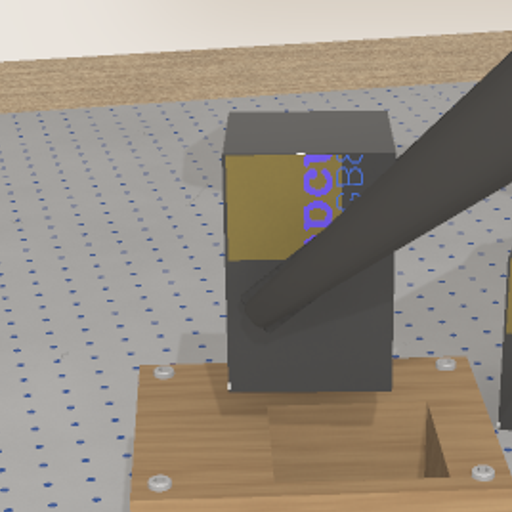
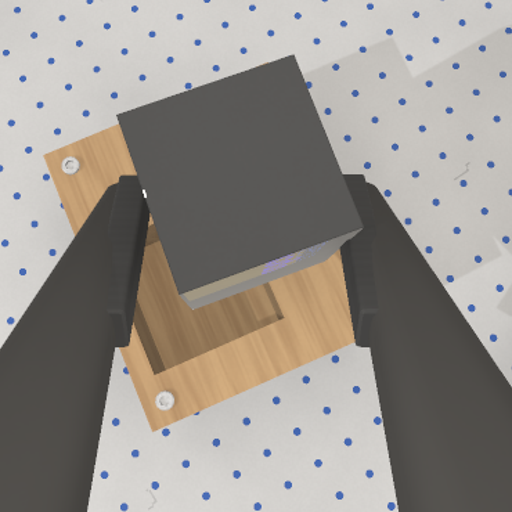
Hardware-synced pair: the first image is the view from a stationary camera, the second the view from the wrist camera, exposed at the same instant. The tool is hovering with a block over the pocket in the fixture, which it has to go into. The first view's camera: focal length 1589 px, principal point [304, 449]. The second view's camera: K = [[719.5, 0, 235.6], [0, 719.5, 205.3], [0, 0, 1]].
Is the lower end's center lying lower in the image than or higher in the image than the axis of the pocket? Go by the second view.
Higher

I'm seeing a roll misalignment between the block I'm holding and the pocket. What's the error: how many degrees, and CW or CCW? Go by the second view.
3° CW

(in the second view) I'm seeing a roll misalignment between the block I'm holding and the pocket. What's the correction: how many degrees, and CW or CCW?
3° CCW

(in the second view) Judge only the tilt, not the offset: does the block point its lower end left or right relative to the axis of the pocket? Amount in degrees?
Left, 1°

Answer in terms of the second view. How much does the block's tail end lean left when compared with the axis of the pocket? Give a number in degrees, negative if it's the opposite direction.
-1

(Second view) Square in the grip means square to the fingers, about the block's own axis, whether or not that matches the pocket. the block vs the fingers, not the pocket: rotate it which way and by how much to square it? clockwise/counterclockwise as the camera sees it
clockwise, 20°

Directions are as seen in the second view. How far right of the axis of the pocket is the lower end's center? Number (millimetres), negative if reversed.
10.4

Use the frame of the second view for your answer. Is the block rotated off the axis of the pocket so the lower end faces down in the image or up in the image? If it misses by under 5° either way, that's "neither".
neither
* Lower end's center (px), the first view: [309, 361]
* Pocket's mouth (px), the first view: [354, 440]
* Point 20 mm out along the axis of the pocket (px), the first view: [355, 348]
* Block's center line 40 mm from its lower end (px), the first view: [308, 171]
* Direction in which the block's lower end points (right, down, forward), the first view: [0.01, 0.90, 0.44]
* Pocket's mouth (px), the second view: [192, 281]
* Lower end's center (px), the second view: [234, 220]
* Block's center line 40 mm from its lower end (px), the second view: [237, 180]
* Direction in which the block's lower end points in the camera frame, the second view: [-0.01, 0.19, 0.98]
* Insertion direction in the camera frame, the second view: [0.01, 0.18, 0.98]
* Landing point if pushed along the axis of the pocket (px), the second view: [235, 227]
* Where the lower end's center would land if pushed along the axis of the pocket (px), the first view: [309, 409]

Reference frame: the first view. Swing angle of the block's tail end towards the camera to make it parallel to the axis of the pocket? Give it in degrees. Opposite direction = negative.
1

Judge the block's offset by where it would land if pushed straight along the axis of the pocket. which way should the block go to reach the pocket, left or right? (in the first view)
right

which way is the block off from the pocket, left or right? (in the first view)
left
